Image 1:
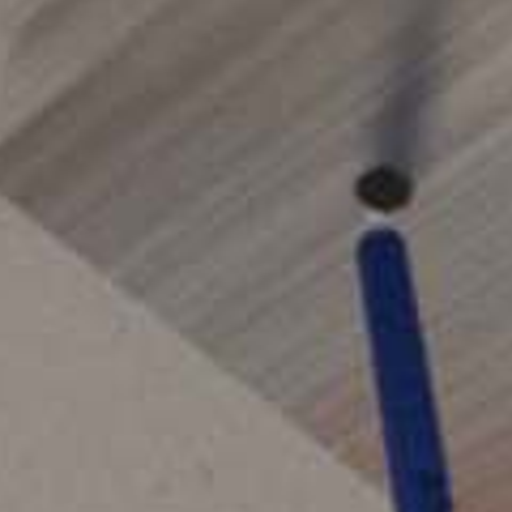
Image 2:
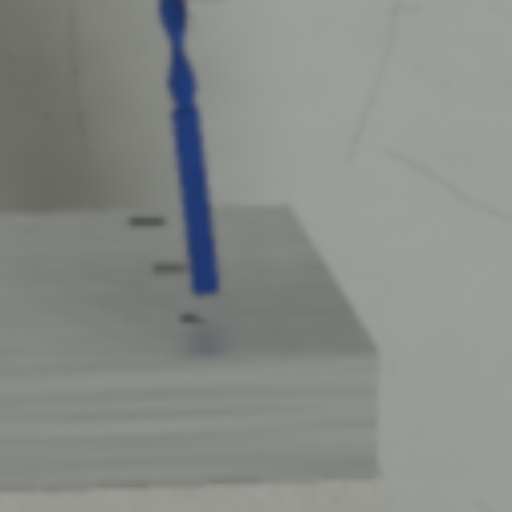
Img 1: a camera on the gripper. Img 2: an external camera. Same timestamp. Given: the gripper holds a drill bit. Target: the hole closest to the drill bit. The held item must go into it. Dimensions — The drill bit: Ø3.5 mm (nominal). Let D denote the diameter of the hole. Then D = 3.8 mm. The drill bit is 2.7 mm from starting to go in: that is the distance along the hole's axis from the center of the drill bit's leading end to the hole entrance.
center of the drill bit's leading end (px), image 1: (380, 245)
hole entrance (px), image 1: (384, 194)
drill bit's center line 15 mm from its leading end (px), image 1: (405, 395)
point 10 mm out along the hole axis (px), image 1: (379, 289)
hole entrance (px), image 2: (194, 318)
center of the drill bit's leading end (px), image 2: (206, 293)
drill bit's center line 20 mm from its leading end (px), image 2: (187, 130)
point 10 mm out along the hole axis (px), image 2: (194, 237)
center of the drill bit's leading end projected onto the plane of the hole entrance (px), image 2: (206, 314)
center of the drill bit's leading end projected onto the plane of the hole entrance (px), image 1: (381, 220)
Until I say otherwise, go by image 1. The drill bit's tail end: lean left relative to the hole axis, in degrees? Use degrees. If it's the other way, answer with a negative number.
-7.6
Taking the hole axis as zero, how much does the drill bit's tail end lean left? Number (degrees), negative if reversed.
-7.6
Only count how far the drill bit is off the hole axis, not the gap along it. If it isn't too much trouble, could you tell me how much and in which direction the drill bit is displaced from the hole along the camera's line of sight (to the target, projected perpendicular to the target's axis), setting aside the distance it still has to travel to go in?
2.3 mm away from the camera
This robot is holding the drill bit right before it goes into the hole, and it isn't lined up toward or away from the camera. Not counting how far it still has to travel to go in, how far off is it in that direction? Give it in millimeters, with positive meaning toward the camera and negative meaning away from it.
-2.3 mm
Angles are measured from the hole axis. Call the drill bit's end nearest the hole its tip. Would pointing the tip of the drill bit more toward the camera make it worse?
No
